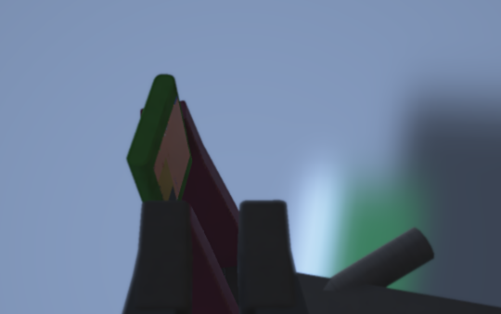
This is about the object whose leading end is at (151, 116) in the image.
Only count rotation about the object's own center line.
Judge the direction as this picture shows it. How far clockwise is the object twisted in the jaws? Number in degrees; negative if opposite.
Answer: 16
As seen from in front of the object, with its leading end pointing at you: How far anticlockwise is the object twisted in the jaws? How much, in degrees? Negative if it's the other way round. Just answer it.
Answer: -16
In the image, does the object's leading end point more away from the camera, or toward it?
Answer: Toward
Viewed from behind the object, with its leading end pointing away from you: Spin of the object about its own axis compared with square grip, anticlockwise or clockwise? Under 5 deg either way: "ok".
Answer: Anticlockwise
